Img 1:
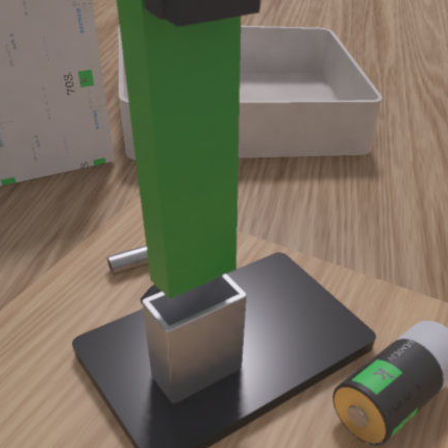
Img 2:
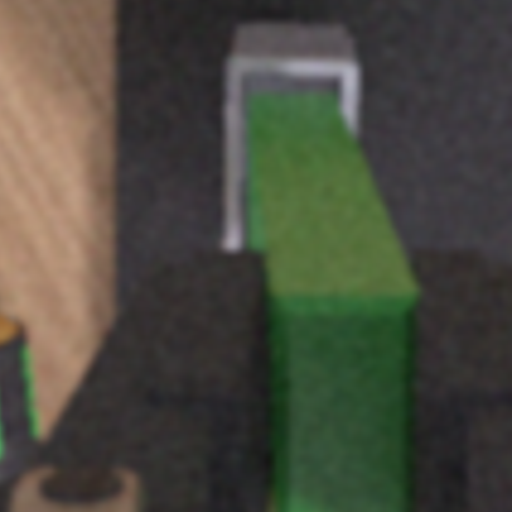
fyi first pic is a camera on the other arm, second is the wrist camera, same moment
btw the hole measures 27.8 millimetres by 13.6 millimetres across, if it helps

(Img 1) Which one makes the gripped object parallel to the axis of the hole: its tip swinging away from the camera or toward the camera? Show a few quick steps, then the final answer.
If it were straight, the gripped object would be seen about 48° from end-on
It's seen about 50° from end-on
Its back end leans 50 - 48 = 2° away from the camera, so its tip points toward the camera
Answer: Away
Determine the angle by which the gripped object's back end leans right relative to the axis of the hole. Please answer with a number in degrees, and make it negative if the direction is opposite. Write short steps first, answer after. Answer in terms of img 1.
Tip at [194, 277]
50 mm back along its center line: [187, 130]
If it were straight, that would be at [189, 134]
The difference has a component of 2.7 px left
At about 3.87 px/mm, that's 2.7 / 3.87 = 0.7 mm
Its back end leans asin(0.7 / 50) = 1° that way, so its tip points right
Answer: -1
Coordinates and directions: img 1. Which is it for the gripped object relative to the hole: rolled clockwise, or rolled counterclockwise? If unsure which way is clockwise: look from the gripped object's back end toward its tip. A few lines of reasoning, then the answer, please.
Across its tip, its midline runs from [163, 291] to [223, 264]
Matched to the hole, that would run from [162, 290] to [224, 265]
So it's rolled about 2° counterclockwise
Answer: Counterclockwise
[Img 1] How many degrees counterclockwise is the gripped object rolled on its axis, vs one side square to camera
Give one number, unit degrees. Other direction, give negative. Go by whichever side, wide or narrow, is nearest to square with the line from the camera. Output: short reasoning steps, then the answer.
Across its tip, its midline runs from [163, 291] to [223, 264]
Square to the camera, that would run from [157, 278] to [229, 276]
So it's rolled about 32° counterclockwise
Answer: 32
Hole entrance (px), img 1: [195, 297]
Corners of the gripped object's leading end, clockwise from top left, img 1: [155, 283], [215, 258], [231, 271], [170, 298]
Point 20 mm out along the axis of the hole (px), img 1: [193, 251]
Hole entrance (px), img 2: [290, 173]
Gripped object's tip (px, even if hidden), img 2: [292, 187]
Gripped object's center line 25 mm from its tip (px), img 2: [301, 231]
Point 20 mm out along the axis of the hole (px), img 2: [291, 205]
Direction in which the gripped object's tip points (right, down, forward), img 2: [-0.07, -0.28, 0.96]
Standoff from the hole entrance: 8.9 mm
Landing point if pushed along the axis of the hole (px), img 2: [291, 174]
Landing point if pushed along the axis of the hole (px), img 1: [194, 297]
